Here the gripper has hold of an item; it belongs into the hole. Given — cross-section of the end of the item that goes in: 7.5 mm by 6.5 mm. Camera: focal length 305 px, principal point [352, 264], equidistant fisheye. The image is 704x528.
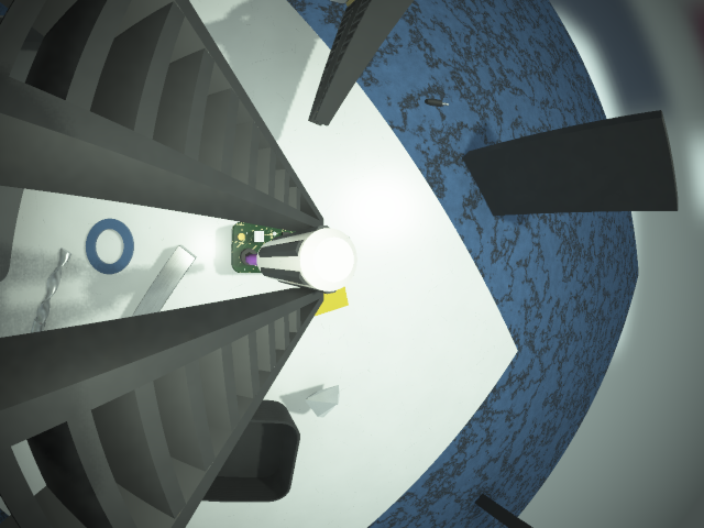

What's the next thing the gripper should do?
Swing the item's rear end 3.4° left and 3.1° toward the bottom of the picture, pivoting on its leading end. Move the item 1.8 mm right and 0.8 mm toward the top of the picture. Then push it straight in.
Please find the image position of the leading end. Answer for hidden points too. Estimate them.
[250, 259]
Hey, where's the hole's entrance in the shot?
[249, 257]
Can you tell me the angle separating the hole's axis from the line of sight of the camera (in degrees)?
7.2
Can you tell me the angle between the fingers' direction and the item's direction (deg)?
41.5
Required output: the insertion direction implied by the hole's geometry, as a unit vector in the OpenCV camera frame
[-0.44, -0.07, 0.90]
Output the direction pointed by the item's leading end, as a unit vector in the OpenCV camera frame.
[-0.49, -0.01, 0.87]
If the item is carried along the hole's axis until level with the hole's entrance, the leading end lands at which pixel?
[247, 258]
